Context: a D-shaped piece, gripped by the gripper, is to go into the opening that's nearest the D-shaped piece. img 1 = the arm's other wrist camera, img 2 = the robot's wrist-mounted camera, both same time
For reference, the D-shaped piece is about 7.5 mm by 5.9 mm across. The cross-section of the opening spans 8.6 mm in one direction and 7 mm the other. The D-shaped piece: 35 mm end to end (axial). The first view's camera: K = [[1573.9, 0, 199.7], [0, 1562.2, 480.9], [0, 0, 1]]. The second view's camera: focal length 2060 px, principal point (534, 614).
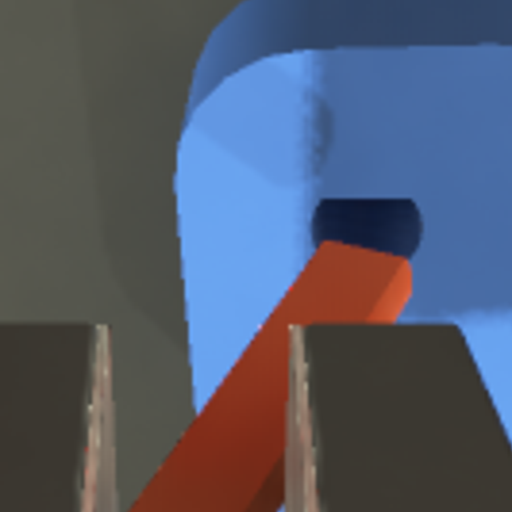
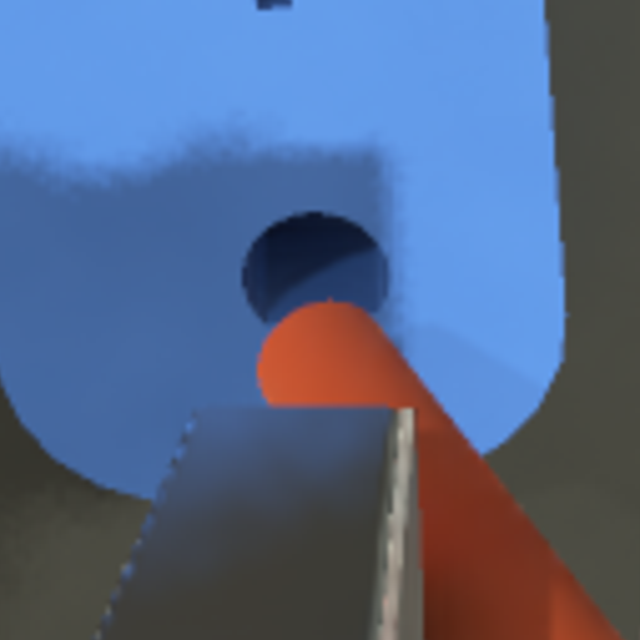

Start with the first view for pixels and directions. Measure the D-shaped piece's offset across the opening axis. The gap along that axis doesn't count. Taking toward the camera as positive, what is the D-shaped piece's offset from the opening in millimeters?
0.9 mm

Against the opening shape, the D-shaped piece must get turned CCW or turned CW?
CCW

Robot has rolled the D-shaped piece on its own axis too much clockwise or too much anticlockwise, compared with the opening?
clockwise

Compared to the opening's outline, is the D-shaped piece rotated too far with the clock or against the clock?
with

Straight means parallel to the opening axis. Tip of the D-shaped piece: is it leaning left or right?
Right.

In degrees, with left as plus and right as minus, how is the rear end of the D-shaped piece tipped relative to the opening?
+18.6°
